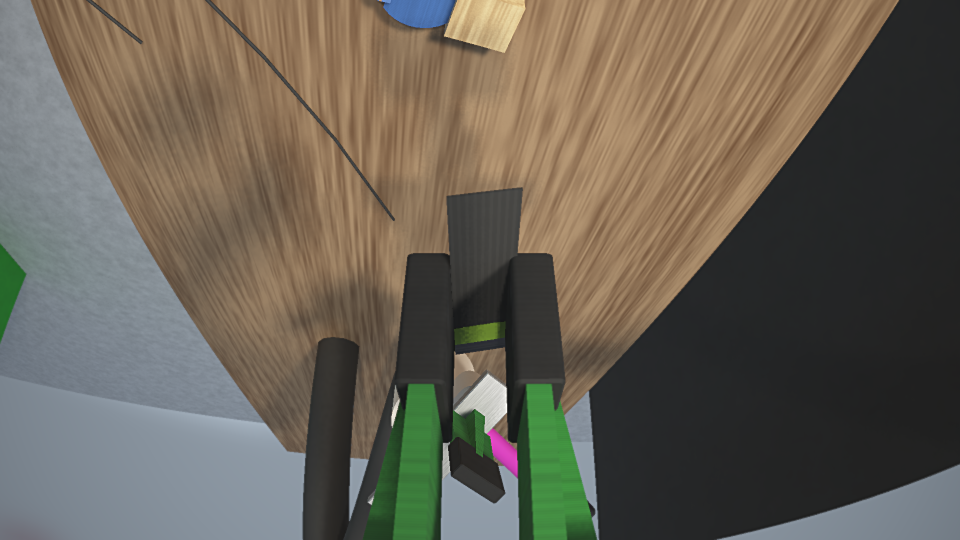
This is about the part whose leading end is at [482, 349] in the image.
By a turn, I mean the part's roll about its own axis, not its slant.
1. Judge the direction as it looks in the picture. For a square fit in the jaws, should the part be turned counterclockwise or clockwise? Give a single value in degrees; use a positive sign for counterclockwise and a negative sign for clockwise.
-10
